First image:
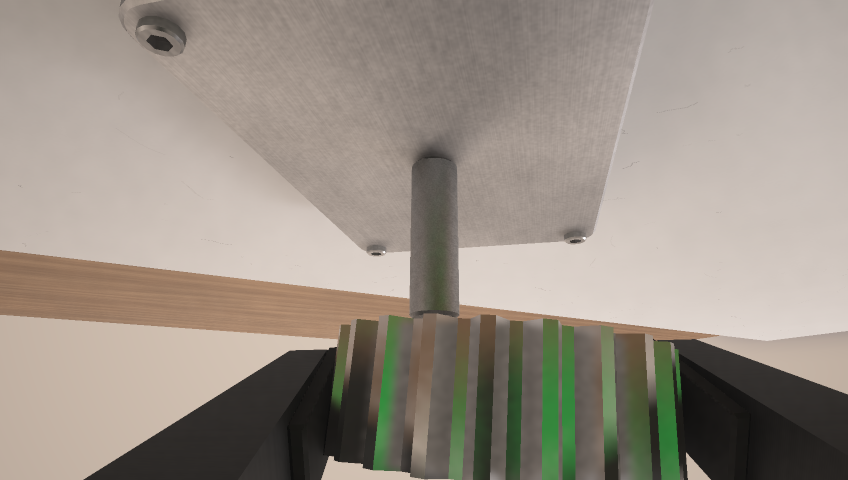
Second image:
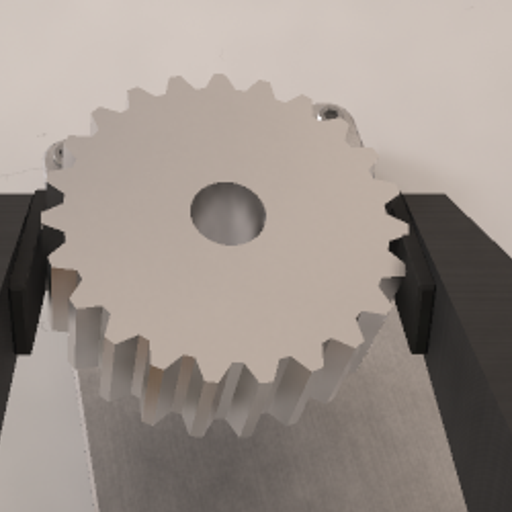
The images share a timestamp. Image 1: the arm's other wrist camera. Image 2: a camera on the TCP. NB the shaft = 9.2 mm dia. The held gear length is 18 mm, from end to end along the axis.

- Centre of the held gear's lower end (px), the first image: [499, 344]
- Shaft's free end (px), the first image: [434, 318]
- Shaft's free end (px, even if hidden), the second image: [275, 252]
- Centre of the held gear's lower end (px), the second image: [212, 278]
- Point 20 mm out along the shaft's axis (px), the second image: [288, 184]
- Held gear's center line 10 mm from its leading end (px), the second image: [220, 243]
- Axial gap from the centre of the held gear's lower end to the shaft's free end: 6 mm
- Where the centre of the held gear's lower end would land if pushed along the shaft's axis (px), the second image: [210, 295]
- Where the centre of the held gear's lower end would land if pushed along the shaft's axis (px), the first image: [498, 309]
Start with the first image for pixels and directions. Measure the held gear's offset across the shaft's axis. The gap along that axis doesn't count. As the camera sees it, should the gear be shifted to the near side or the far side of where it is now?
the far side
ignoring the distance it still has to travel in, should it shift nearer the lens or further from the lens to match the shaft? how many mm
further from the lens, 8 mm
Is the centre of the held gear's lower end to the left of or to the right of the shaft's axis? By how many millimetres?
11 mm right
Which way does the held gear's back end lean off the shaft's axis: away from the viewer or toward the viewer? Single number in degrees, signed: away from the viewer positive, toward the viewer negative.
1
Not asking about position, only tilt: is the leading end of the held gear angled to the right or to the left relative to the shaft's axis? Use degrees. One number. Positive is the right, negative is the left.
4
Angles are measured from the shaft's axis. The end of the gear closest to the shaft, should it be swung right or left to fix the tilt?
It should be swung left.
